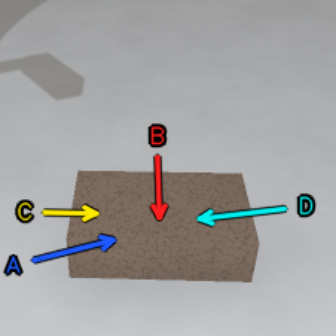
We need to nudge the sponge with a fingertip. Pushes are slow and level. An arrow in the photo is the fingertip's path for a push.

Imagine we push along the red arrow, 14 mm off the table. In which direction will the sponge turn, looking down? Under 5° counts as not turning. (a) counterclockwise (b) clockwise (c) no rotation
c
